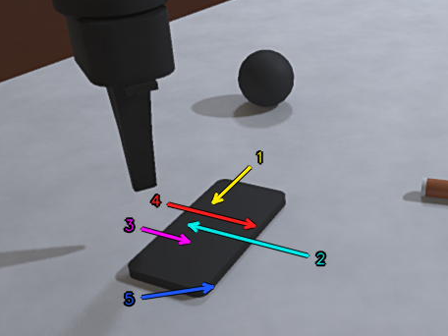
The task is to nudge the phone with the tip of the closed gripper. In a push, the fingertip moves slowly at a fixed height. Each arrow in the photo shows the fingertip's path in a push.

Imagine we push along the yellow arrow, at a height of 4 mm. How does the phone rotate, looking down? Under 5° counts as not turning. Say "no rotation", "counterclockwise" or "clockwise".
counterclockwise
